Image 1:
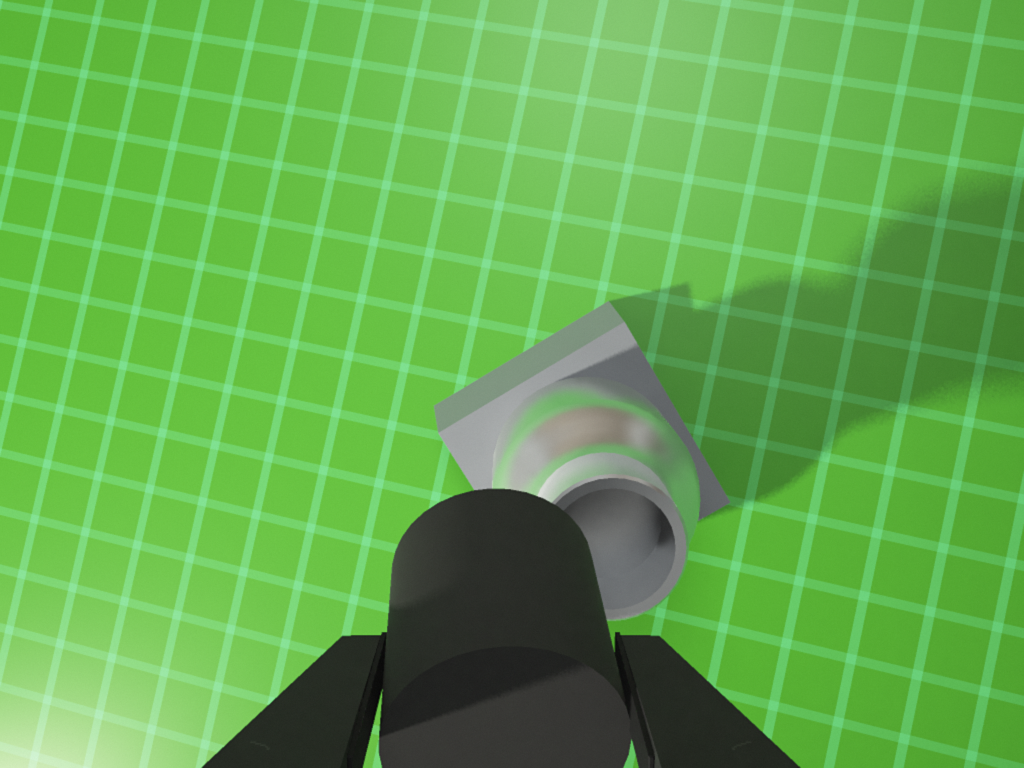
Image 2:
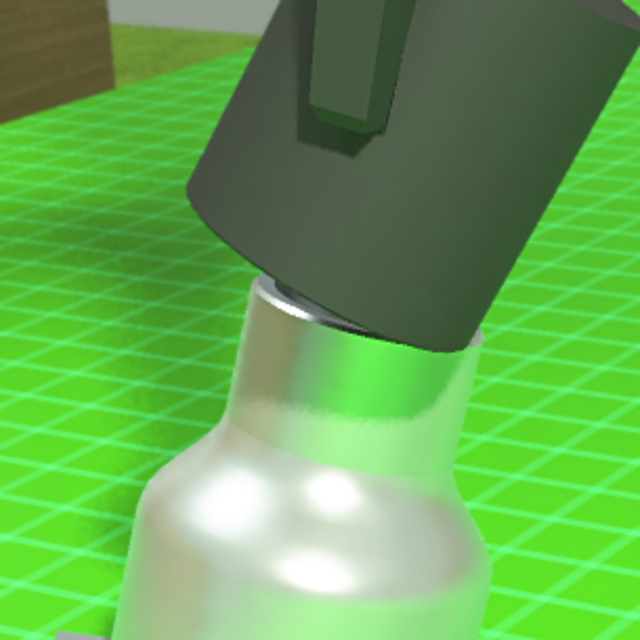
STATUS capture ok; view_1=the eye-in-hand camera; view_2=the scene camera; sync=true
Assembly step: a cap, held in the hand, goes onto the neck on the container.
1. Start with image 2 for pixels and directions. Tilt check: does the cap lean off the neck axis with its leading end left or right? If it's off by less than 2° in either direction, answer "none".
left

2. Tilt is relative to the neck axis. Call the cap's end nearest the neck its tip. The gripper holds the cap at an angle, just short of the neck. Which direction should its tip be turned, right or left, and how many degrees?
Right, 16 degrees

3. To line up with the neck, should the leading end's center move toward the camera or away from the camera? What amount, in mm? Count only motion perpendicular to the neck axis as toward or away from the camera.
away, 16 mm

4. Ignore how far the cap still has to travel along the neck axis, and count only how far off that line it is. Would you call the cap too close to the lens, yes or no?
Yes

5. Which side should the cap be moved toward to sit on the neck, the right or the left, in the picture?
right

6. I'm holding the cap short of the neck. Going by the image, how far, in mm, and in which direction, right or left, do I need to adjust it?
4 mm, right

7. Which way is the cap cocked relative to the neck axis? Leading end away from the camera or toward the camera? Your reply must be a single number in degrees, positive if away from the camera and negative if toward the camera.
2

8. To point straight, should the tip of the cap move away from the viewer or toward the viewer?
toward
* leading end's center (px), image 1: [492, 572]
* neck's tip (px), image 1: [612, 549]
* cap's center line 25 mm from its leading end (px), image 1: [503, 711]
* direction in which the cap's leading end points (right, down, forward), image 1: [-0.06, -0.44, 0.90]
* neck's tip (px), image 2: [369, 305]
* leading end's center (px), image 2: [328, 266]
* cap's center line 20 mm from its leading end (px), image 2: [443, 52]
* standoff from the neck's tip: 6 mm
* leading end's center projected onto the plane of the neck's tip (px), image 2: [313, 334]
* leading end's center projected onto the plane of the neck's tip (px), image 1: [492, 556]
